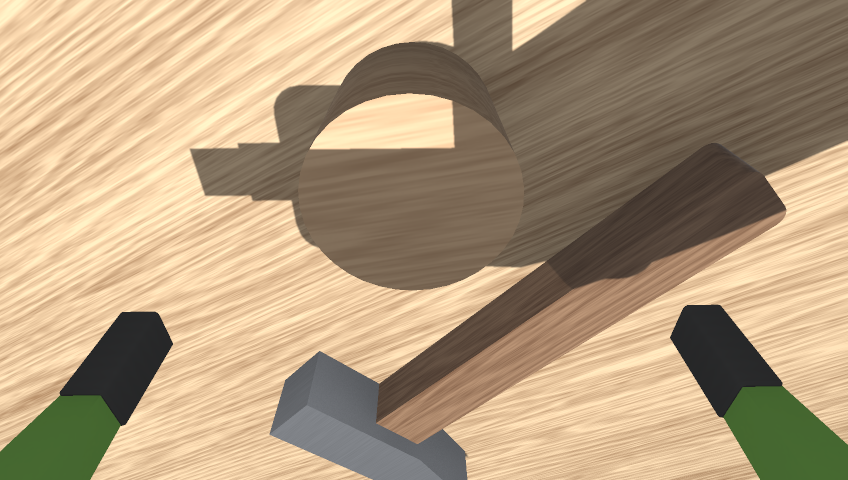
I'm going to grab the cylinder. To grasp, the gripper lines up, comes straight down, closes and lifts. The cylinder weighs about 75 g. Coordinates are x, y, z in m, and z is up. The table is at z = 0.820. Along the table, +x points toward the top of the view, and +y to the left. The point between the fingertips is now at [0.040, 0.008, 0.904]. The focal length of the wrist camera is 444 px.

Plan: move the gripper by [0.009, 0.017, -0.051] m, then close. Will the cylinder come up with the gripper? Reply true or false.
true

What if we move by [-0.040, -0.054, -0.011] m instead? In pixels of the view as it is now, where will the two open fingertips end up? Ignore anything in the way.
[431, 399] and [801, 395]

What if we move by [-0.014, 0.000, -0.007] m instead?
[200, 350] and [642, 344]

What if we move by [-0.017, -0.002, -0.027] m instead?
[242, 297] and [615, 293]
